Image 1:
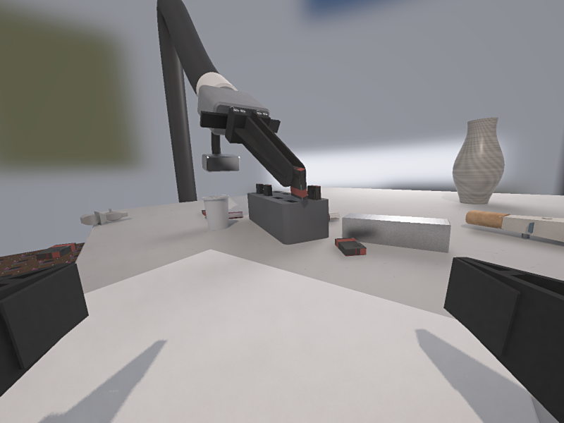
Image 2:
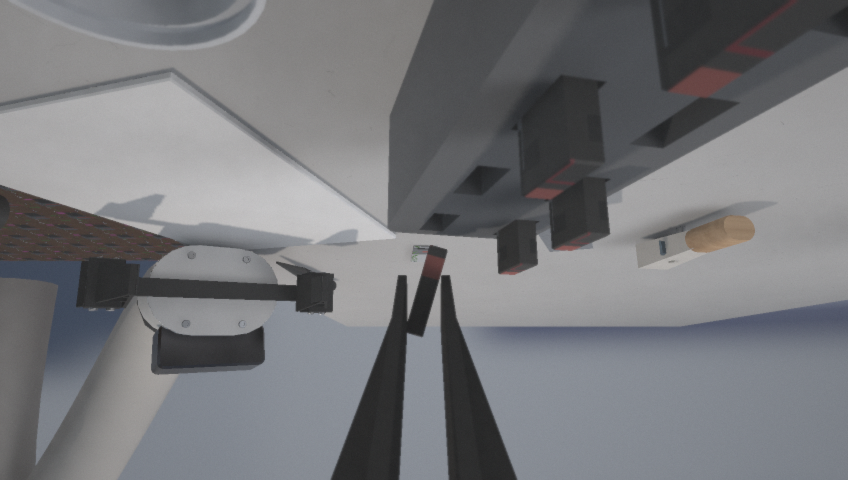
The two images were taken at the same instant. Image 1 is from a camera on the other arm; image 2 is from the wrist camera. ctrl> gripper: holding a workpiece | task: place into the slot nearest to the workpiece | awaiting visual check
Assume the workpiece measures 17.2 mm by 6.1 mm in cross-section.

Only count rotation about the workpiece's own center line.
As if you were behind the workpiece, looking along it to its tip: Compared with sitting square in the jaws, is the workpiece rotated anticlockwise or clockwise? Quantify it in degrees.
2 degrees anticlockwise
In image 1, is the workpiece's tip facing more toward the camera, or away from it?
away
